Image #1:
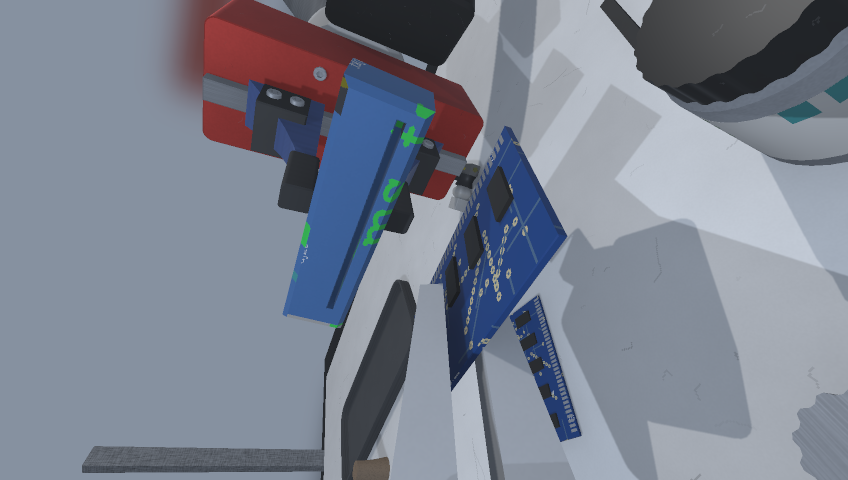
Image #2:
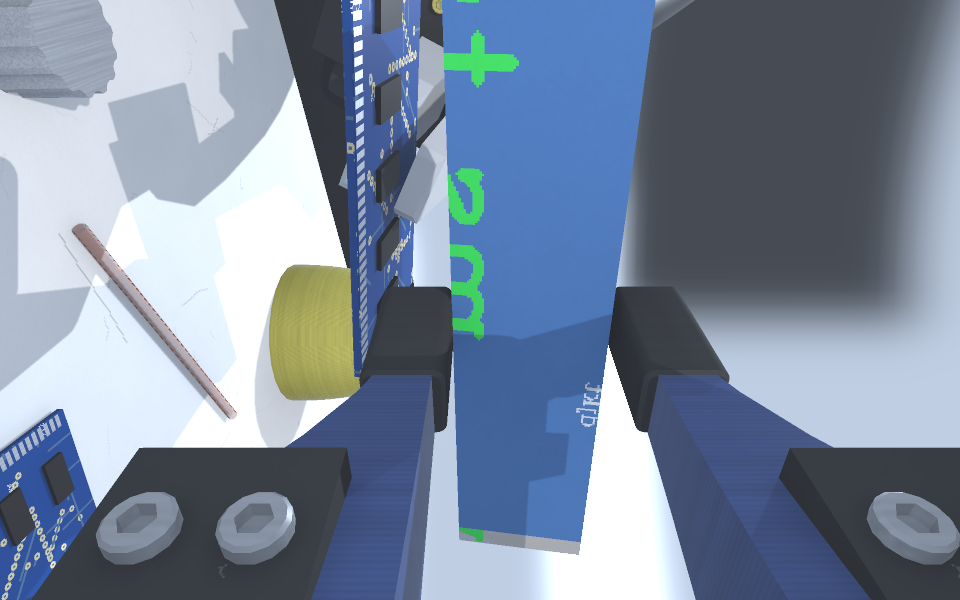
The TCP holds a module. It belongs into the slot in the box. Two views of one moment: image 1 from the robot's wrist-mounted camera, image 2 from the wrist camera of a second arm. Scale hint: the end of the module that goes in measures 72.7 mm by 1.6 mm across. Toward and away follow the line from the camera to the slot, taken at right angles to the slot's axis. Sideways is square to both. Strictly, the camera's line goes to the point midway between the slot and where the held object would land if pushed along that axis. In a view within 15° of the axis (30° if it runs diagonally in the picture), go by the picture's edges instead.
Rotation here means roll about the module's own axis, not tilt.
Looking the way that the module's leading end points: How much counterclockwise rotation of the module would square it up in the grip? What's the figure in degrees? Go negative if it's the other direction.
21

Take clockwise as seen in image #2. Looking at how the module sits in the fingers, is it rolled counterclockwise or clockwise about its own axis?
Counterclockwise

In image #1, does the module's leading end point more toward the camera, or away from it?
Away

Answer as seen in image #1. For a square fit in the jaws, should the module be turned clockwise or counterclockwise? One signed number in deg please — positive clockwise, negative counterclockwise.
-21
